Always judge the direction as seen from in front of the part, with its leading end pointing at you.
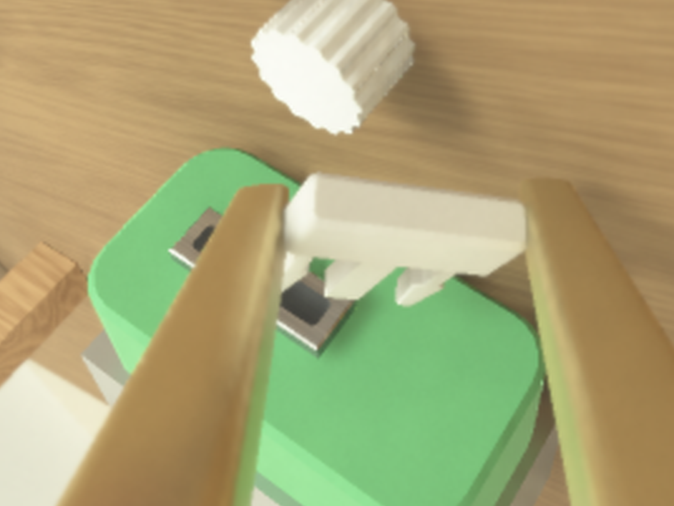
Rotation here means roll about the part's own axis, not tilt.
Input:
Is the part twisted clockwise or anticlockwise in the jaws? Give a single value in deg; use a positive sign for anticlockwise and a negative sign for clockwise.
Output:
2
